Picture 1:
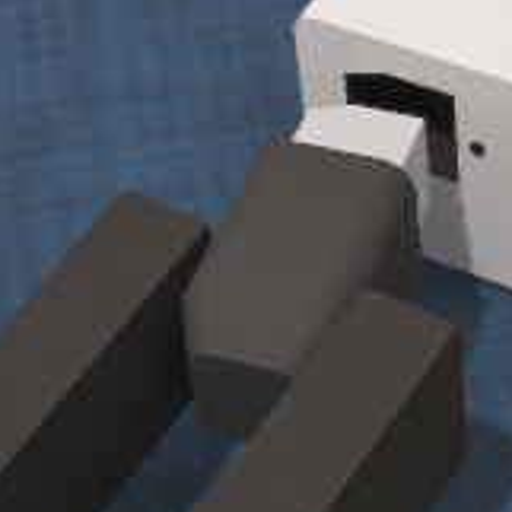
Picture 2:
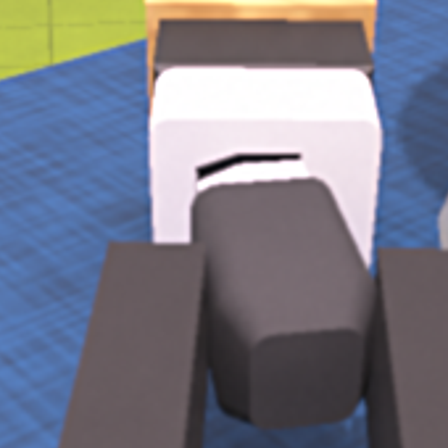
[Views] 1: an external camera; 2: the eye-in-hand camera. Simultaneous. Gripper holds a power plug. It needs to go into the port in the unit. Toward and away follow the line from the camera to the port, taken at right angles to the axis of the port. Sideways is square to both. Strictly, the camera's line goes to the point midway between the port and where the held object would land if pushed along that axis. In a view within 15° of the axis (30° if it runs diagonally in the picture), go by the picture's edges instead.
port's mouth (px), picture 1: (401, 121)
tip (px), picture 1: (370, 148)
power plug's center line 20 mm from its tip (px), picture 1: (311, 272)
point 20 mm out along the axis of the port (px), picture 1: (320, 233)
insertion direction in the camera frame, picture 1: [0.47, -0.59, 0.65]
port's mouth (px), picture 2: (247, 199)
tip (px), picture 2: (248, 210)
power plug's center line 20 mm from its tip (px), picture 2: (274, 288)
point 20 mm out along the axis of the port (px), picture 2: (249, 271)
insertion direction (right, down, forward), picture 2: [0.00, -0.62, 0.78]
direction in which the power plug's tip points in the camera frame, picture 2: [-0.16, -0.63, 0.76]
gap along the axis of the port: 7.5 mm
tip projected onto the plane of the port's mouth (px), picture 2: (247, 185)
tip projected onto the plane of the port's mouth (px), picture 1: (400, 107)

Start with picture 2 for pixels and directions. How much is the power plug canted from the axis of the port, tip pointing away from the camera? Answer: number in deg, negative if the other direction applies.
-1

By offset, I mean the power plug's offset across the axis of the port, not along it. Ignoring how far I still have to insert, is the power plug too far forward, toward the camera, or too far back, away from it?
It's too far forward.

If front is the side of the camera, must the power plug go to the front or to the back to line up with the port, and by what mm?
To the back, 2.4 mm.

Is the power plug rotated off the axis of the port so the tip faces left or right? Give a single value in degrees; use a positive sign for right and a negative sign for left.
-9

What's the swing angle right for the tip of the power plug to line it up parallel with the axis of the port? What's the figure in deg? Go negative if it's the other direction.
9

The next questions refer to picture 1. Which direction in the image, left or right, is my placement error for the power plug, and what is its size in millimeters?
Left, 1.1 mm

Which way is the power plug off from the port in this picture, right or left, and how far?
Left, 1.1 mm
